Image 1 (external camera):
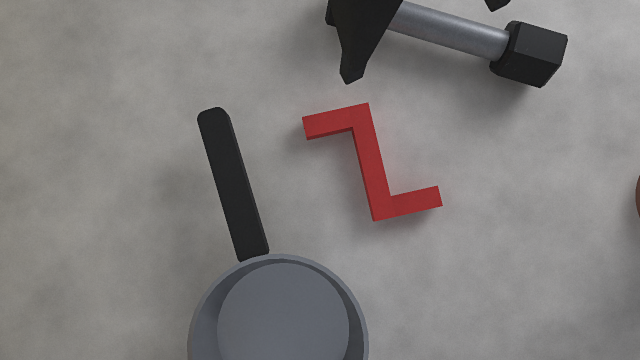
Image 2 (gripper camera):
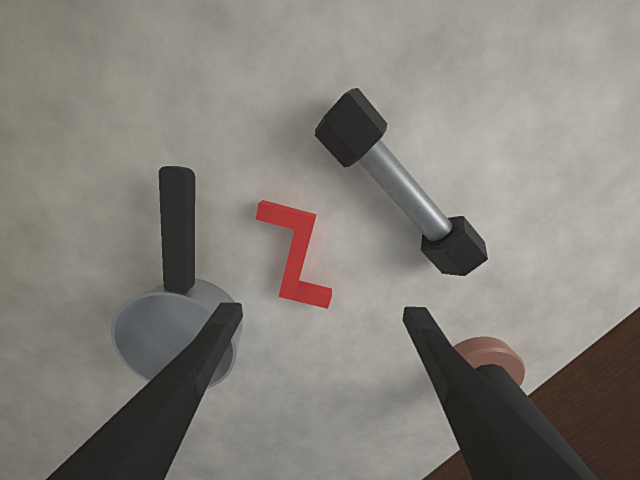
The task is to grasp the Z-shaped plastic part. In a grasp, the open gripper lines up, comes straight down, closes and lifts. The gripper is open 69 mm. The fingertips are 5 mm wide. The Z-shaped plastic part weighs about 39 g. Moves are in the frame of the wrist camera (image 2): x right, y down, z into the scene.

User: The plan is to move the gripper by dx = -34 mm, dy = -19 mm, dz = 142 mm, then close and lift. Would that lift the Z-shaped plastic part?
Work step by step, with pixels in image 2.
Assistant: Open fingertips: [254, 251] and [321, 252]
Their height above the table: 5 mm
Way in: clear.
The fingers overlap it by 11 mm from their tips.
Width at the pads: 17 mm
Once gripped, the pads press on it about 10° from head-on.
Weight: about 39 g
Center of mass: [296, 256], 5 mm horizontally from the middle of where it's gripped
The pads can hold that.
Answer: Yes

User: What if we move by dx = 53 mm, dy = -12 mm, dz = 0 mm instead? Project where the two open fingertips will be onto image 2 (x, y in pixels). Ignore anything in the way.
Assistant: [365, 283] and [526, 286]

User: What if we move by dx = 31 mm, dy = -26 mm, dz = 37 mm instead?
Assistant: [315, 248] and [433, 250]

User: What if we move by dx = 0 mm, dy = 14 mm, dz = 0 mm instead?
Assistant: [242, 341] and [402, 345]

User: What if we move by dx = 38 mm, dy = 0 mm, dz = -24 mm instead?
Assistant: [333, 332] and [546, 337]
